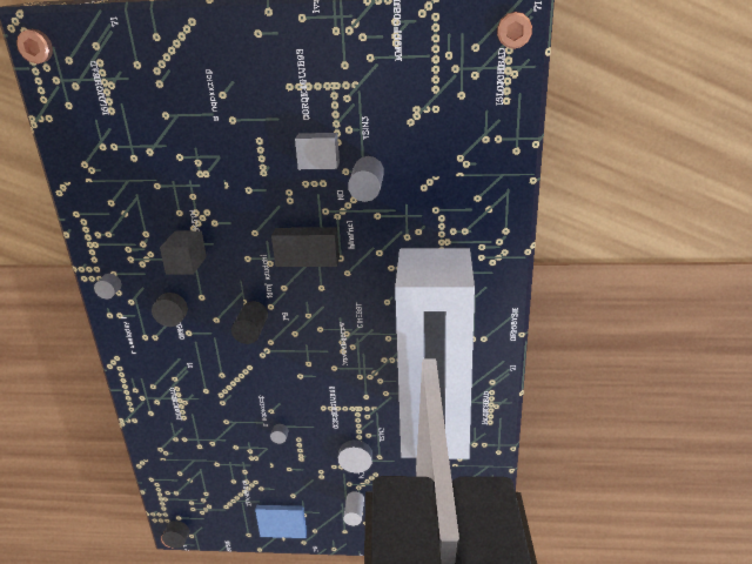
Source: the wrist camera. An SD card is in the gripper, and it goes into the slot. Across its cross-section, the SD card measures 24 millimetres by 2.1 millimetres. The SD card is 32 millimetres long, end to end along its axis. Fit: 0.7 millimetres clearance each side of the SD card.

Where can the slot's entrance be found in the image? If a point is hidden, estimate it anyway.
(434, 379)

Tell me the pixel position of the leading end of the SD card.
(425, 416)

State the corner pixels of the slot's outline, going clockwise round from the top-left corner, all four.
(423, 311), (446, 311), (445, 440), (424, 439)

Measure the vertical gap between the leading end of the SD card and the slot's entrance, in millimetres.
2.1 mm

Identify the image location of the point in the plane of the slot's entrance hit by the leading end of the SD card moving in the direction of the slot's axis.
(425, 408)

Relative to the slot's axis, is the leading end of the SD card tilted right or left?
left

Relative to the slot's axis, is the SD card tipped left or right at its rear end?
right

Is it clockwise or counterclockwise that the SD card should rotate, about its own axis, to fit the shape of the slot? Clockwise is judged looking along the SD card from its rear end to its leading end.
counterclockwise

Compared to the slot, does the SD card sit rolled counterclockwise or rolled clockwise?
clockwise

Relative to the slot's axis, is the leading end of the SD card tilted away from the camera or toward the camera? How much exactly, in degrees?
toward, 4°

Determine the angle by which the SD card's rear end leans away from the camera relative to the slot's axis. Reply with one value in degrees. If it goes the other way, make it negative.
4

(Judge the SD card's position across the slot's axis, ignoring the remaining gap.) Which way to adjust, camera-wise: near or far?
Near.

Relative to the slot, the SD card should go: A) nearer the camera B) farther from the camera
A
